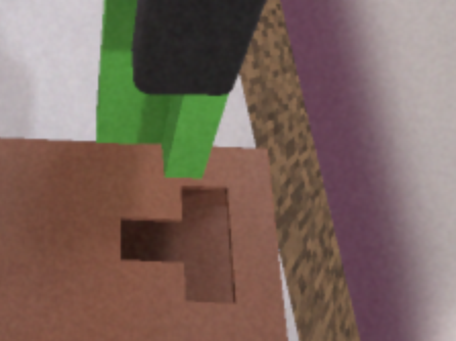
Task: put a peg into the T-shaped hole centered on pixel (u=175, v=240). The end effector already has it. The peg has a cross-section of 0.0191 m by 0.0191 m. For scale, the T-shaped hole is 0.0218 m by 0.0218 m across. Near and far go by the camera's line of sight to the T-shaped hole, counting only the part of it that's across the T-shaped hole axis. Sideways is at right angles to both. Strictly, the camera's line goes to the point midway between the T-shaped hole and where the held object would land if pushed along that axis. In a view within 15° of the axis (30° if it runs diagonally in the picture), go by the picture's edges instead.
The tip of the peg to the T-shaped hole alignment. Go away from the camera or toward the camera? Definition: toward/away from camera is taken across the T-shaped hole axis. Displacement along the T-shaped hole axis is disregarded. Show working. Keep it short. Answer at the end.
Tip at (146,130), T-shaped hole at (175,240)
Gap along the axis ≈ 15.3 mm
Pushed straight in, it lands at (139,155)
Its miss has a component of 61.2 px away from the camera
Scale that way ≈ 4.86 px/mm
Offset = 61.2 / 4.86 = 12.6 mm
So: toward
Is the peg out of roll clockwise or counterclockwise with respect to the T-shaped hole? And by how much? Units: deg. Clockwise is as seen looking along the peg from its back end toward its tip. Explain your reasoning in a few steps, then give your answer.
Across its tip, its midline runs from (96,130) to (196,131)
Matched to the T-shaped hole, that would run from (96,128) to (196,133)
So it's rolled about 2° counterclockwise
So: counterclockwise, 2°
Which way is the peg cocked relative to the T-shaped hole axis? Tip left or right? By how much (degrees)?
right, 4°
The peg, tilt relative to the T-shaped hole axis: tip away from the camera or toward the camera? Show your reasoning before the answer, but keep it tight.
Tip at (146,130)
10 mm back along its center line: (151,102)
If it were straight, that would be at (151,112)
The difference has a component of 9.2 px away from the camera
At about 5.21 px/mm, that's 9.2 / 5.21 = 1.8 mm
Its back end leans asin(1.8 / 10) = 10° that way, so its tip points toward the camera
So: toward
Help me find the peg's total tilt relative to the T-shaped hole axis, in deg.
11°
